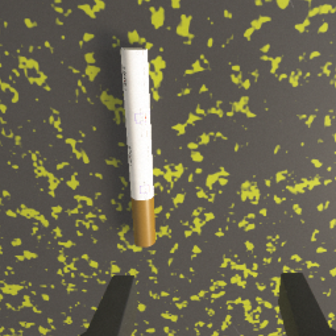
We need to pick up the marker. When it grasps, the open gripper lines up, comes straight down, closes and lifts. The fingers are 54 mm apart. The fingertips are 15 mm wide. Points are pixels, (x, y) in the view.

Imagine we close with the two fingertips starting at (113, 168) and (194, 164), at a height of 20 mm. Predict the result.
The fingers miss it, and close on air.
